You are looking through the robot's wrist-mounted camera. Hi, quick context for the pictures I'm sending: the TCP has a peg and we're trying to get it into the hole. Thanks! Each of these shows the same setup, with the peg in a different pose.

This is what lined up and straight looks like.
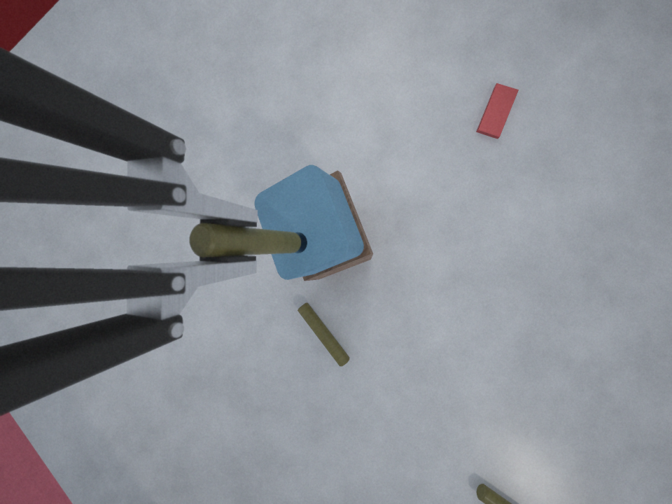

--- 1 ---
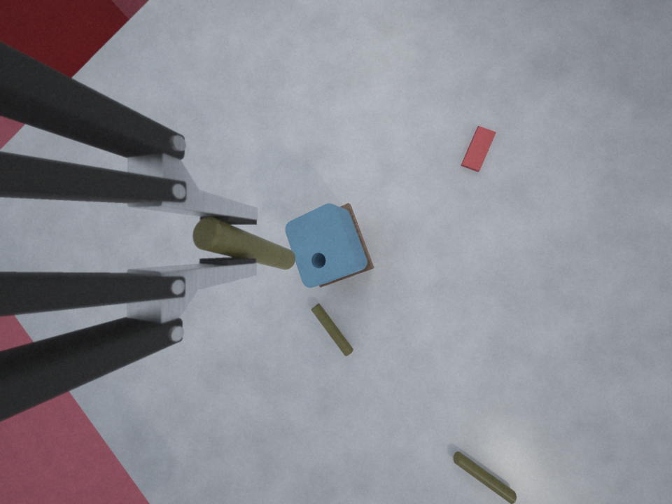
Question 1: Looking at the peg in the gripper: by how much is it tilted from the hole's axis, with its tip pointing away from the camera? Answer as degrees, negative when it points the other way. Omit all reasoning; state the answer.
5.7
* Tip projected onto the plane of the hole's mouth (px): x=327, y=256

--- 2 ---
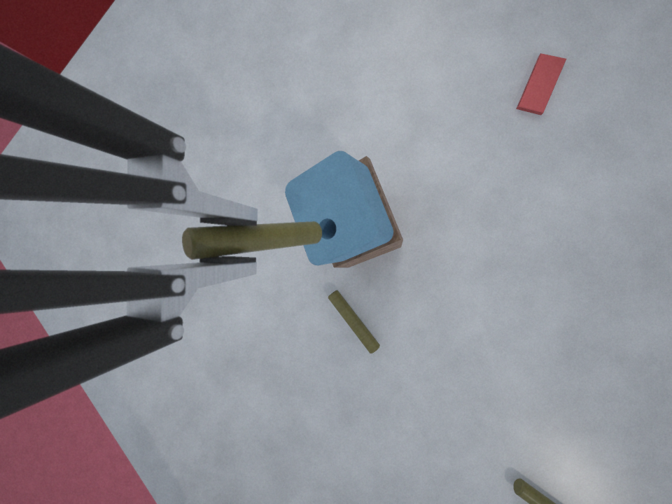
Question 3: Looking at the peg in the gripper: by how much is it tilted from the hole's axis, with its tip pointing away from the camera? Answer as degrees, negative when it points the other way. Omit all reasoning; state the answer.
-15.6
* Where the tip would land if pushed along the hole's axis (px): x=331, y=232

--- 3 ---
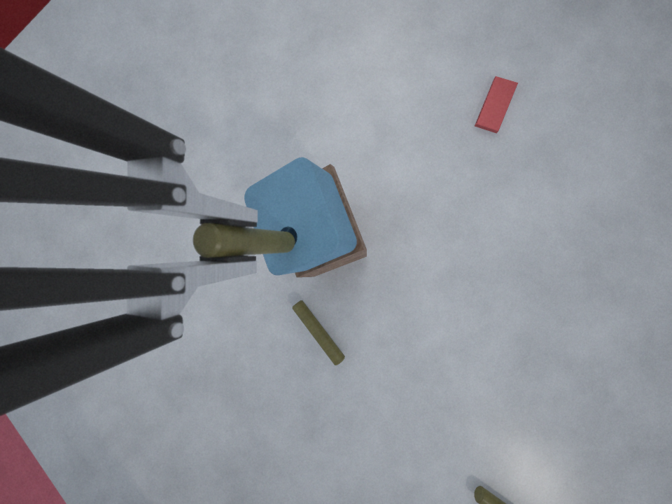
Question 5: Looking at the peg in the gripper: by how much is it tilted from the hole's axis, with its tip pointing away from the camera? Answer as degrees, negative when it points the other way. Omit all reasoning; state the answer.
6.1
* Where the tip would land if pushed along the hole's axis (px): x=286, y=242

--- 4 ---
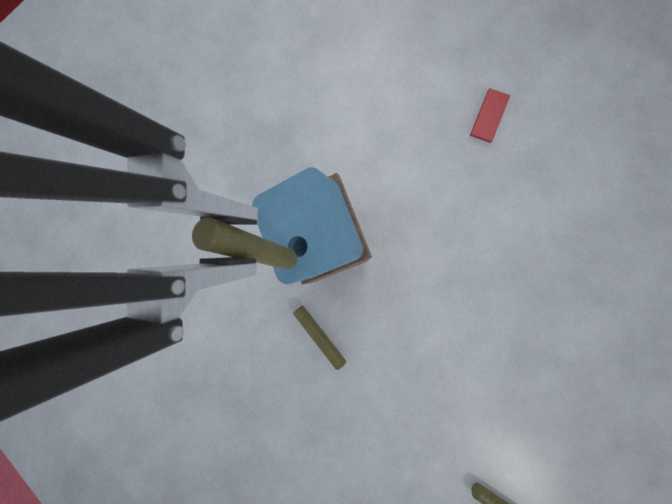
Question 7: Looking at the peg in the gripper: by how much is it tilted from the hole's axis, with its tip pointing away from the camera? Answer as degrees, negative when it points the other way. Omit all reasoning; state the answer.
1.3
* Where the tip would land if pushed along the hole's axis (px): x=291, y=258

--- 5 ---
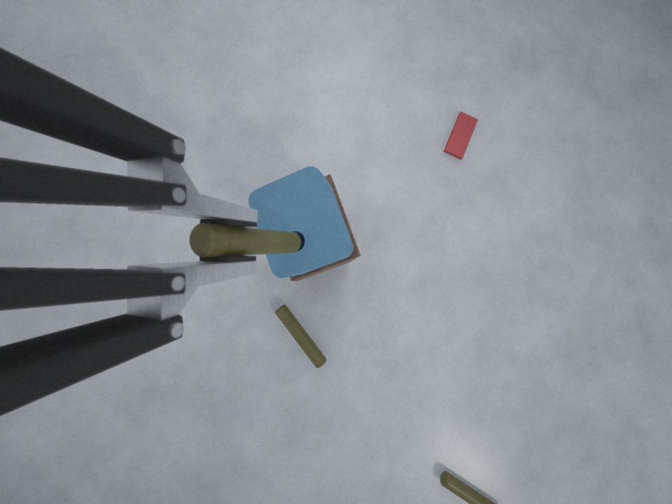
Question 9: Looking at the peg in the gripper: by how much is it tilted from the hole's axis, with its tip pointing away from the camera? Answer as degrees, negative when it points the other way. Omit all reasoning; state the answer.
-10.0
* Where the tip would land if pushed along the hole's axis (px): x=296, y=243
